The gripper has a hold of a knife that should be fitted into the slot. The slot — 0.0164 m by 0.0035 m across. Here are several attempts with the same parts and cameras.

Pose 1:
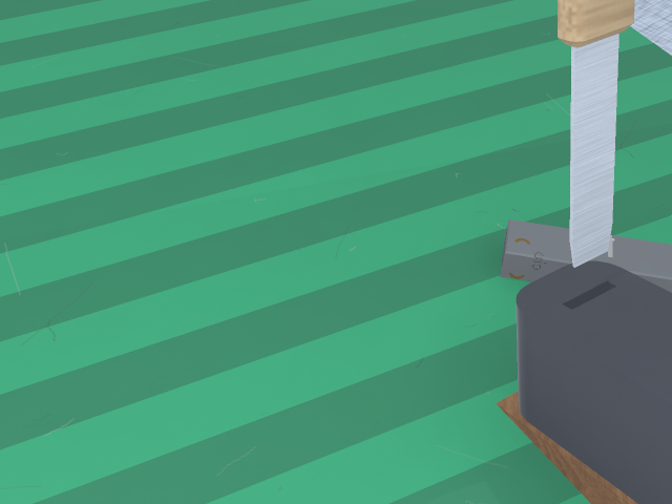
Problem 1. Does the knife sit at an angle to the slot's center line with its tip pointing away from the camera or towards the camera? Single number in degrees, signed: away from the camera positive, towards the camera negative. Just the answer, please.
0
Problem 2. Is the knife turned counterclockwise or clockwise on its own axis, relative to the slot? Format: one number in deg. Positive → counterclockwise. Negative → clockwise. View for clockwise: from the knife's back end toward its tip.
0
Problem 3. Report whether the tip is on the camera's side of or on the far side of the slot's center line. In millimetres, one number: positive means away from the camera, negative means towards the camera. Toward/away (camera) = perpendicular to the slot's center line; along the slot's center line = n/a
0
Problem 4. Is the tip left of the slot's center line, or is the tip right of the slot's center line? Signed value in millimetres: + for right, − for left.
0

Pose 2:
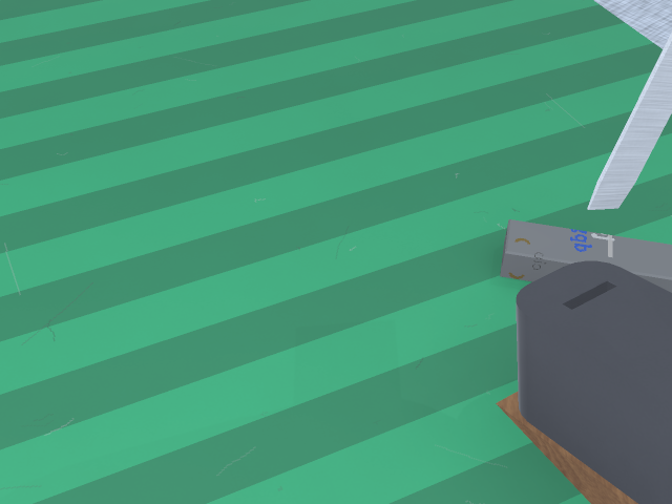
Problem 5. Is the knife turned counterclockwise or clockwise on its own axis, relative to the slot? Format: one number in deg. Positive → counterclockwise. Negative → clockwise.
-1
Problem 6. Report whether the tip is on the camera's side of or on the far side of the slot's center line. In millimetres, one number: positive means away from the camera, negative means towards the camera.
+7
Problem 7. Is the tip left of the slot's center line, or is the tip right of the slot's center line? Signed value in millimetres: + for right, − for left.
+3

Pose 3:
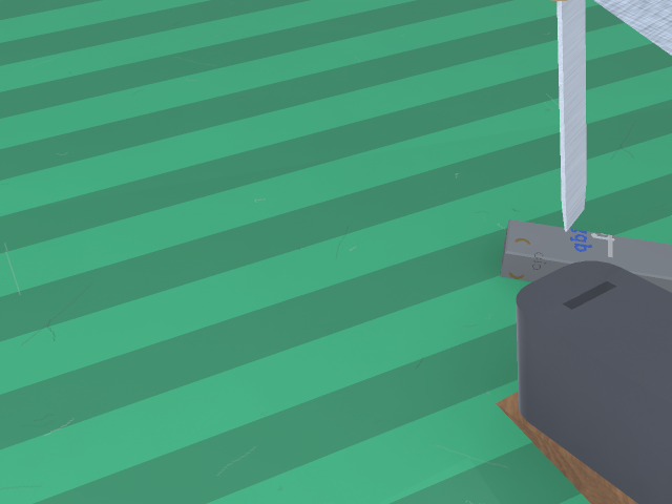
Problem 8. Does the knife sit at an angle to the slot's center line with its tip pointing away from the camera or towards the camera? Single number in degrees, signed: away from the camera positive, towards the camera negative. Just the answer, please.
+1
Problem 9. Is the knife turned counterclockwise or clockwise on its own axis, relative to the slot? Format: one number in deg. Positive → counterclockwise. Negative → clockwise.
+24
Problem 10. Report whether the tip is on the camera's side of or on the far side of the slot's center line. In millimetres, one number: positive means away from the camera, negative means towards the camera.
0
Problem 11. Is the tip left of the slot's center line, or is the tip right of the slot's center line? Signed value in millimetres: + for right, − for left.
-4

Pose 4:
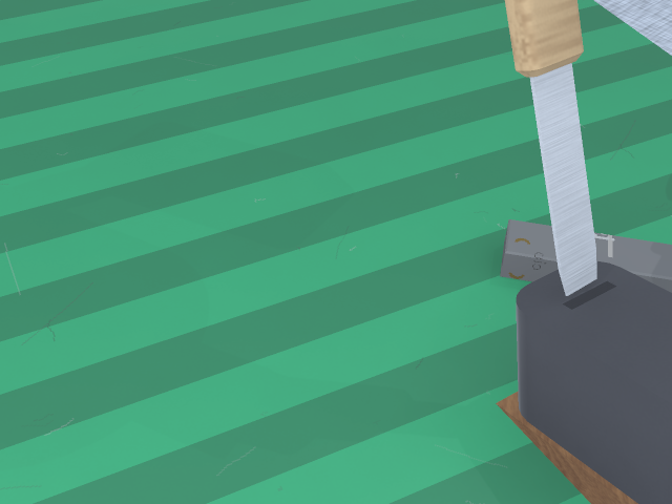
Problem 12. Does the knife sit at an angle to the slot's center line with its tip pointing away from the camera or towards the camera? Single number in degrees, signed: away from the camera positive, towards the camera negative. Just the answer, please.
-8
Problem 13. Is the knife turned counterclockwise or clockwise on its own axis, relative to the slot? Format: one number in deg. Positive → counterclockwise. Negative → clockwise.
+6
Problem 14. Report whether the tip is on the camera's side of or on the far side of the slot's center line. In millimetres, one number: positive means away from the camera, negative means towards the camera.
0
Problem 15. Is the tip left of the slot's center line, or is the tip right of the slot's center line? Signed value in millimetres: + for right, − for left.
-2

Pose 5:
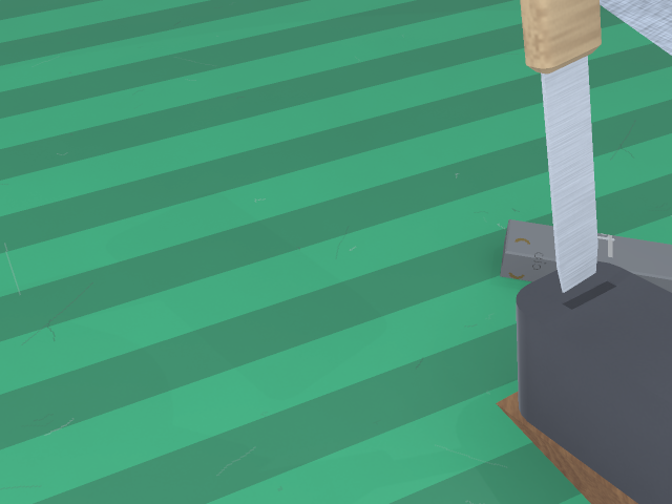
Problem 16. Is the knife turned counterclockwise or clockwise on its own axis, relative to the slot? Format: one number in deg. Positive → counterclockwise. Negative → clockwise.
+3
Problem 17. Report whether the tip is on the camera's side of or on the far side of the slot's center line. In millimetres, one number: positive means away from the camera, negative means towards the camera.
-7
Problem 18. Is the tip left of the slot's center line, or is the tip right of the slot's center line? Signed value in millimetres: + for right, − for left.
-3

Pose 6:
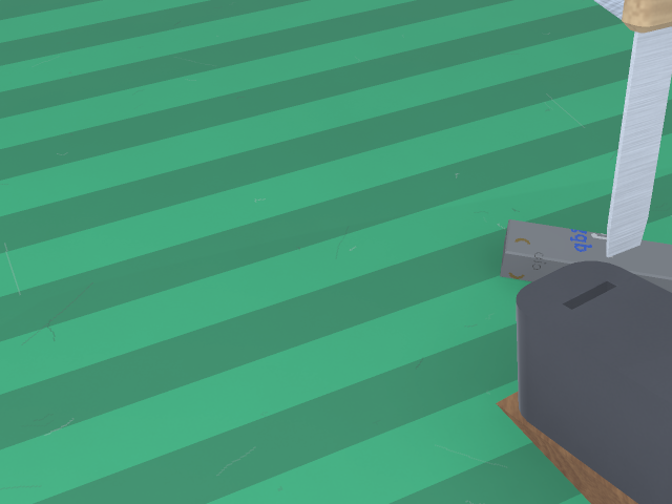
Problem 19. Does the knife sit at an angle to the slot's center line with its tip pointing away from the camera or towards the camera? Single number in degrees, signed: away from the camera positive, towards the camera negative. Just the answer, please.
-3
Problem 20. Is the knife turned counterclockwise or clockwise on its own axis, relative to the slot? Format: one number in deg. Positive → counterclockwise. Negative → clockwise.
0
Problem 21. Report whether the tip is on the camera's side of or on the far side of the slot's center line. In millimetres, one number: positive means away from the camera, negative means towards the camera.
+4
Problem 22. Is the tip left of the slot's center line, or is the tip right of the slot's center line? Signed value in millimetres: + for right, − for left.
+8

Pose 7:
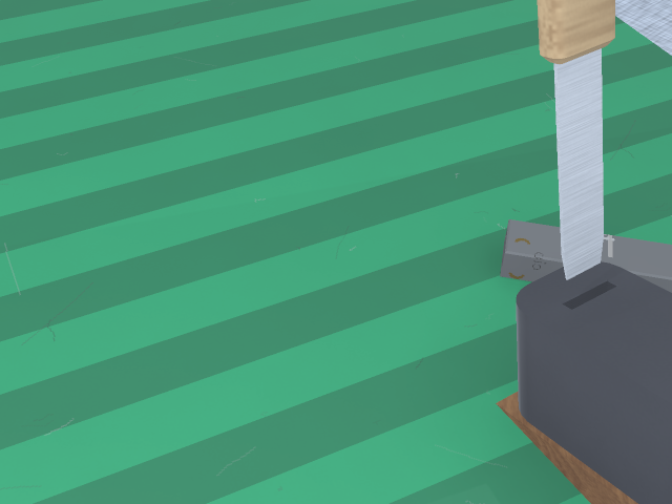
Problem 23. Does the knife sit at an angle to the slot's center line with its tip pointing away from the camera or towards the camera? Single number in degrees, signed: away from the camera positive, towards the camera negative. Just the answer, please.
0
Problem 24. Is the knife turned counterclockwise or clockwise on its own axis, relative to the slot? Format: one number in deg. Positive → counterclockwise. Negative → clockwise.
0
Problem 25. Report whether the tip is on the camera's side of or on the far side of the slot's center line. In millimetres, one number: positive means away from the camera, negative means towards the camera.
0
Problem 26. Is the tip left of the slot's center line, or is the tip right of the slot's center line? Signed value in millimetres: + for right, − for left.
-2

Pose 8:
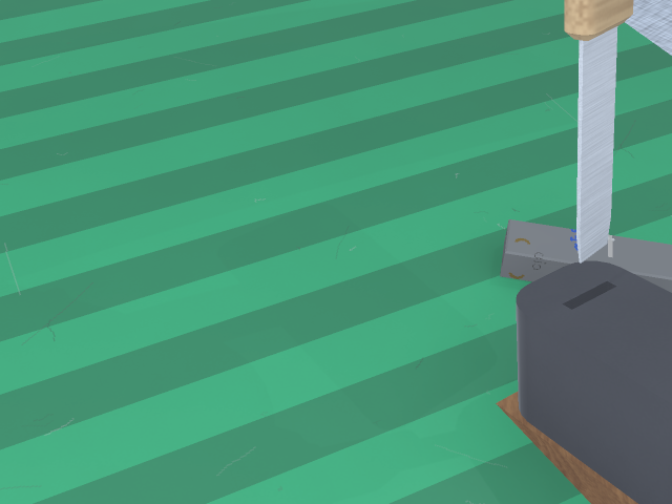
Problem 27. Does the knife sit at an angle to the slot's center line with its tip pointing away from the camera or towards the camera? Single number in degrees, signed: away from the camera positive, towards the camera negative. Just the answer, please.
0
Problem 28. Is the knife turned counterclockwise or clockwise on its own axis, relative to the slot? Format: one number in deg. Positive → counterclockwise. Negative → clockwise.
+11
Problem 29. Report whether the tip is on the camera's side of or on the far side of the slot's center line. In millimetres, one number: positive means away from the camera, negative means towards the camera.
+1
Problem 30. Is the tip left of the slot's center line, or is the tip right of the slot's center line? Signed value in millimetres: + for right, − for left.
+1
